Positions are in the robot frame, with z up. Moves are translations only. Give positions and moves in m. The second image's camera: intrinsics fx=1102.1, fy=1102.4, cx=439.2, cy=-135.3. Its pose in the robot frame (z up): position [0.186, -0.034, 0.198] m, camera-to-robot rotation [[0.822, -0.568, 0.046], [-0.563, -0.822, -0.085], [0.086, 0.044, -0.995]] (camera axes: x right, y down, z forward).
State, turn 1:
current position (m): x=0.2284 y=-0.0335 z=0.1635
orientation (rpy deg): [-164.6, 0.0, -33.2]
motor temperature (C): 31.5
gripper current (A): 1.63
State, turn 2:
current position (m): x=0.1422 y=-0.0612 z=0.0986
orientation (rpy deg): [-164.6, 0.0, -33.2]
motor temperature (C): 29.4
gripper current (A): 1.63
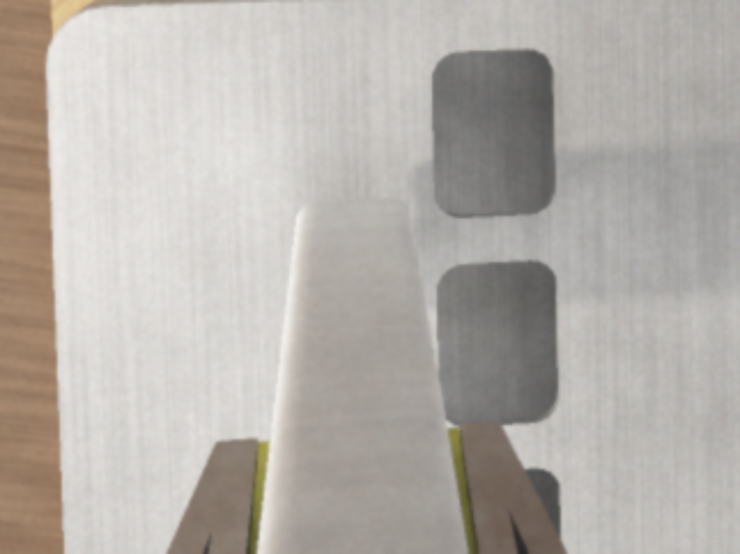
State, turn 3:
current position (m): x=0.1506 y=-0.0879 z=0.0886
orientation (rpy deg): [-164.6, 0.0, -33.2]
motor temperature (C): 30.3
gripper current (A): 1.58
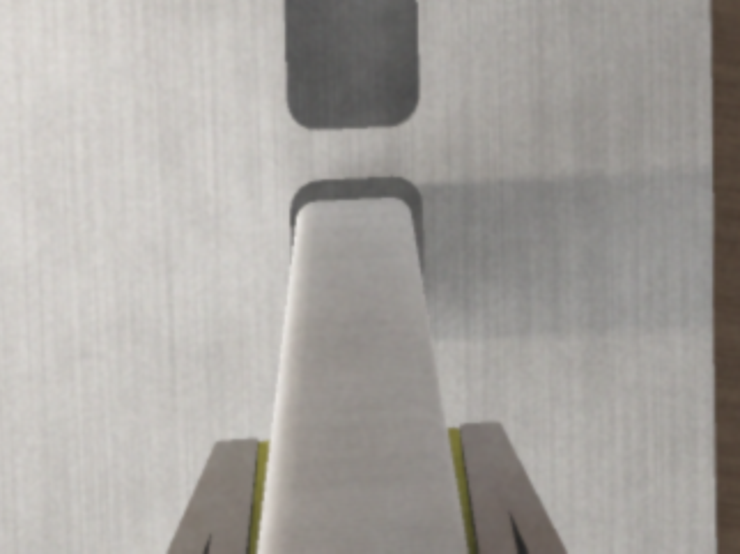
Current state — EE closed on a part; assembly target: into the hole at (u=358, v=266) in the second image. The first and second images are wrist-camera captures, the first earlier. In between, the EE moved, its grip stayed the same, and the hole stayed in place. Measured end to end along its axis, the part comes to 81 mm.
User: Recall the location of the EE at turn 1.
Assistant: x=0.2284 y=-0.0335 z=0.1635

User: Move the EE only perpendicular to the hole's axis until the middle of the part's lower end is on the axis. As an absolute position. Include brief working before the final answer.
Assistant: Now at x=0.1506 y=-0.0879 z=0.0886
Move by x=0.0003 y=-0.0003 z=0.0000
x: 0.1506 + 0.0003 = 0.1509
y: -0.0879 - 0.0003 = -0.0882
z: 0.0886 + 0.0000 = 0.0886
Answer: x=0.1509 y=-0.0882 z=0.0886

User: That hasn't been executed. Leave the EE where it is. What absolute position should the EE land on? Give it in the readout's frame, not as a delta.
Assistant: x=0.1506 y=-0.0879 z=0.0886
